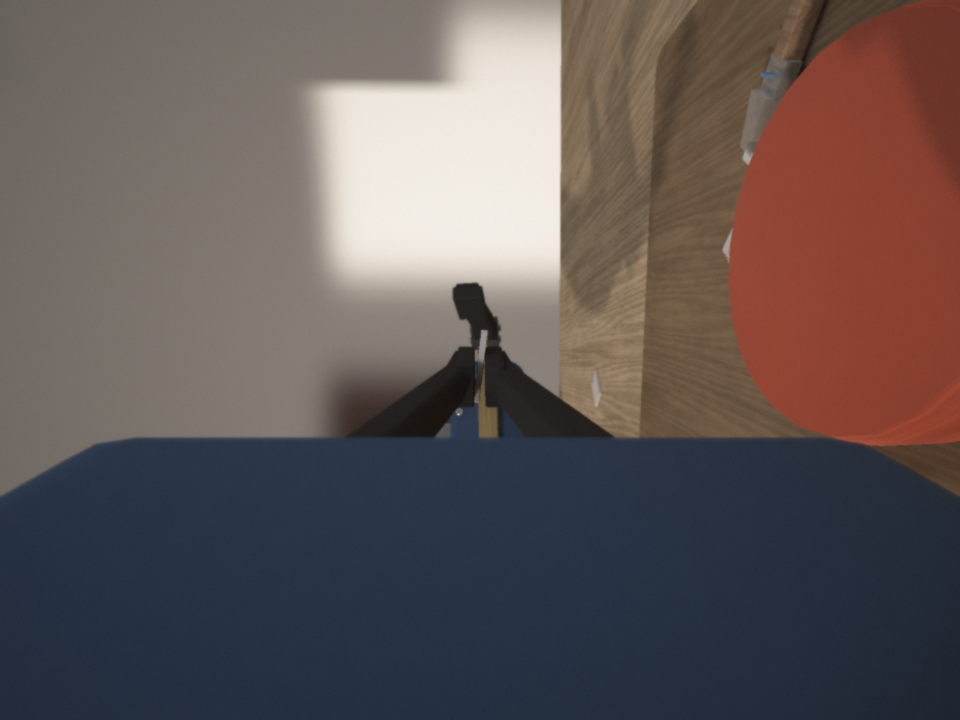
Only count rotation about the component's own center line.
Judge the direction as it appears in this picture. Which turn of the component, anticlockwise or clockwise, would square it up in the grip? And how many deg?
7° anticlockwise
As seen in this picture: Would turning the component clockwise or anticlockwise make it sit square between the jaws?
Anticlockwise
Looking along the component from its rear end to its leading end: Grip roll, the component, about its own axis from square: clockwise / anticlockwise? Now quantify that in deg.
7° clockwise
